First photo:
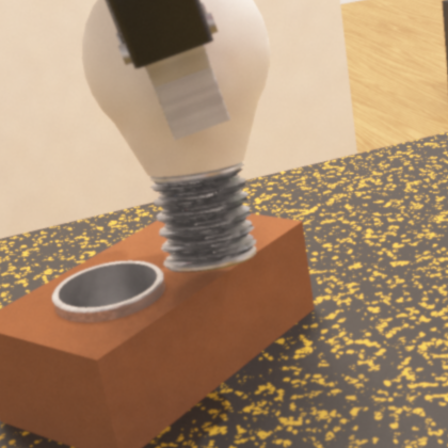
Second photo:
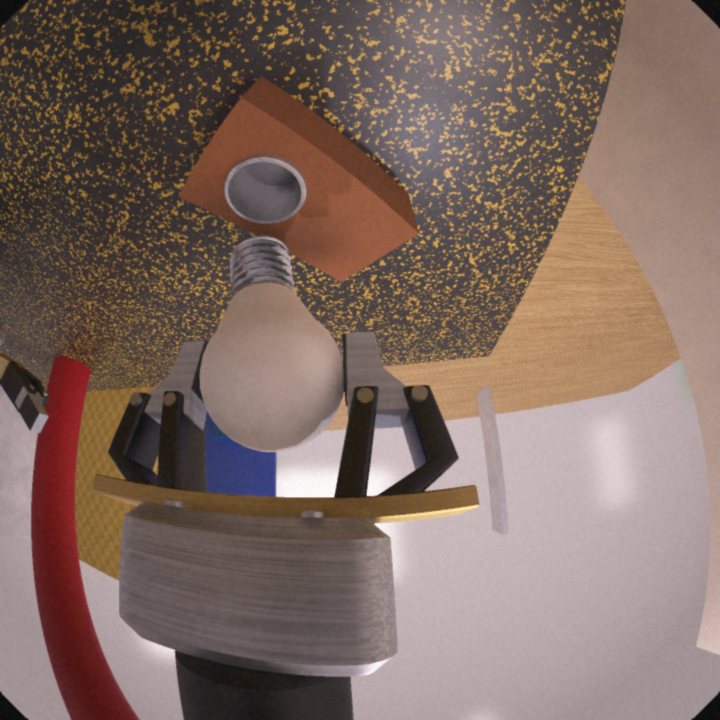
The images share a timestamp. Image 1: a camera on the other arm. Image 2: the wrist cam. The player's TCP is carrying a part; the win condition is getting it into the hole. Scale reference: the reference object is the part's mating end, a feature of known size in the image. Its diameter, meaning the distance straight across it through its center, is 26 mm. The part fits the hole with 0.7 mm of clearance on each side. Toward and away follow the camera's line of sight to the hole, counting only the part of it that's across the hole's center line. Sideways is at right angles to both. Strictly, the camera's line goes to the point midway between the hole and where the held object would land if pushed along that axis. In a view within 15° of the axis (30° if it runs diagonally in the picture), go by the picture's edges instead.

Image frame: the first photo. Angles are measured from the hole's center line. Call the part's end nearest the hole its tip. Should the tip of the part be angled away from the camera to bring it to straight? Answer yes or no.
yes
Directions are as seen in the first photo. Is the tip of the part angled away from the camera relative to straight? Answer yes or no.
no
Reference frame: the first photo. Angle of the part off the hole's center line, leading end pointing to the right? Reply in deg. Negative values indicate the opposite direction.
-1
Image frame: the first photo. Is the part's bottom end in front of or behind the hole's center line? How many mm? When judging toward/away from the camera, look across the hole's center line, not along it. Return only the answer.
In front, 8 mm
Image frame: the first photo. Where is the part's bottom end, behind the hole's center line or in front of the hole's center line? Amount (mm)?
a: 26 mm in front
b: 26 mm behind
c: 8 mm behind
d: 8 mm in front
d
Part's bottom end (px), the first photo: (211, 260)
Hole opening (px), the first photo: (107, 284)
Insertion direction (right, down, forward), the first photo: [0.12, 0.92, 0.38]
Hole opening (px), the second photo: (264, 193)
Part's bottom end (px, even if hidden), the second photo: (260, 256)
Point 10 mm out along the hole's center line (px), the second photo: (259, 209)
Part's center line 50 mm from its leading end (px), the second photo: (270, 362)
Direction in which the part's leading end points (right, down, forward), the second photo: [-0.24, -0.90, 0.37]
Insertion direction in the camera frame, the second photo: [-0.05, -0.91, 0.41]
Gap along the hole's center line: 4 mm
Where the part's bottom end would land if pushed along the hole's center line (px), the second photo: (261, 249)
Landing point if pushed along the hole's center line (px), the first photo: (214, 274)
